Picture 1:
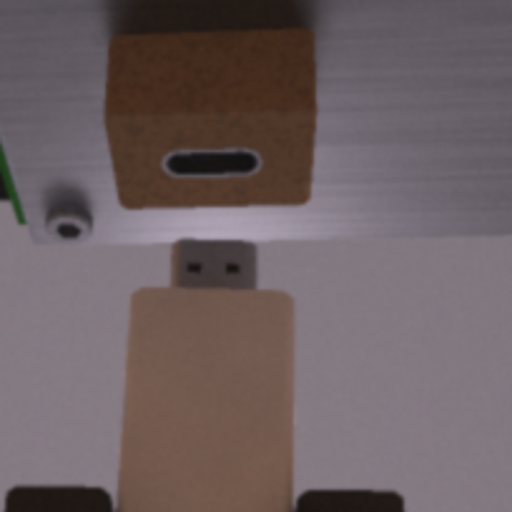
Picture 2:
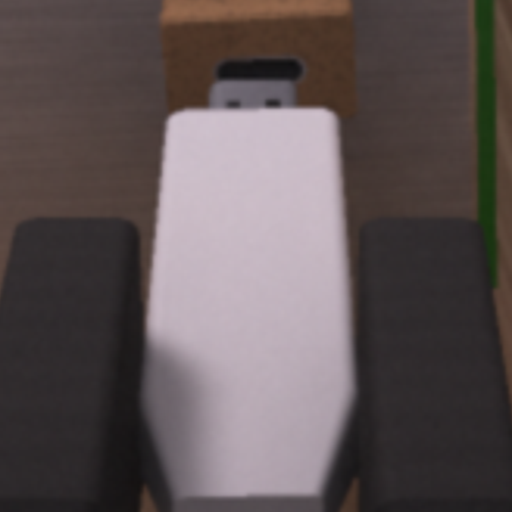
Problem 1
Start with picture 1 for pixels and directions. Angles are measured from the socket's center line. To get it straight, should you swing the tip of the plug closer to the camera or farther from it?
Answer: farther
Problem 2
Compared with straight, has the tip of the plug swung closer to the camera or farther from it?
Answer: closer
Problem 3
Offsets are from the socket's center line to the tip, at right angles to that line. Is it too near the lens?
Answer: No
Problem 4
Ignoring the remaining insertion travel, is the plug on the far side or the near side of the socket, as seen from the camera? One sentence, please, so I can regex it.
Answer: It is on the far side.
